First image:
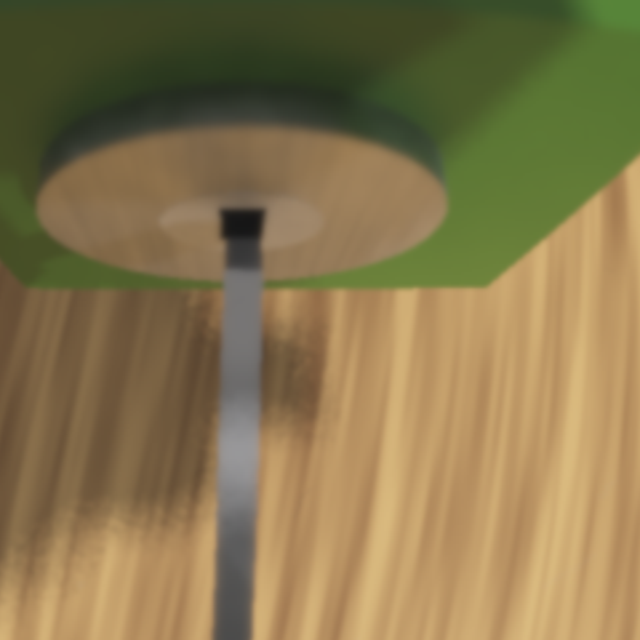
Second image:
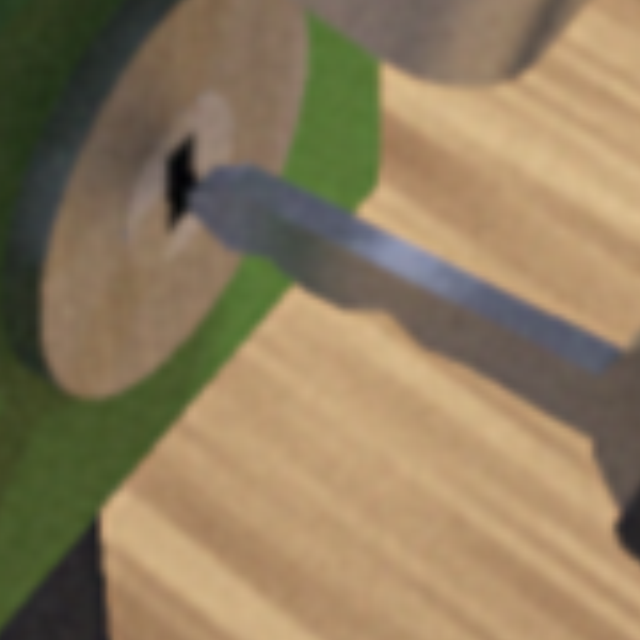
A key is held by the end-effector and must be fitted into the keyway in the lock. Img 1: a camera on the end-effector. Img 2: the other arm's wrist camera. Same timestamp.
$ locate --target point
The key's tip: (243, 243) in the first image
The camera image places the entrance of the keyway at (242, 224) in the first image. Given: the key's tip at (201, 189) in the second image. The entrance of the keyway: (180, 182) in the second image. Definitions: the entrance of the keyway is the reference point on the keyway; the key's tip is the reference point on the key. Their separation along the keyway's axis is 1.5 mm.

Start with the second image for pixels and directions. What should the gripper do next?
It's lined up and straight, so guide it straight in.
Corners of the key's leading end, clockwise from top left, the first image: (226, 238), (261, 239), (260, 247), (226, 246)
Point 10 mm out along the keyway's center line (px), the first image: (242, 358)
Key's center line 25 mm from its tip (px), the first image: (233, 595)
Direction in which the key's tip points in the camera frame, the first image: [0.03, -0.95, 0.30]
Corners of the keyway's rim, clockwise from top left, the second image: (193, 128), (196, 202), (167, 234), (163, 160)
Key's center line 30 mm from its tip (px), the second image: (615, 398)
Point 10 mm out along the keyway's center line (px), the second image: (313, 244)
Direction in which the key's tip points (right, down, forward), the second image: [-0.78, -0.39, 0.48]
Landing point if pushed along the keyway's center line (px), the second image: (181, 179)
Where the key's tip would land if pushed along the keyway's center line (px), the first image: (243, 223)
